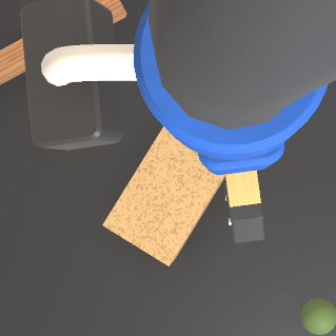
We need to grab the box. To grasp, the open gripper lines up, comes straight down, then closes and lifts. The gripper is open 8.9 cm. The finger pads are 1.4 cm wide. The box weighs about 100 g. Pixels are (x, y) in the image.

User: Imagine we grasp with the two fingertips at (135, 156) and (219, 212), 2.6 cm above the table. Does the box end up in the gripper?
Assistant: Yes.
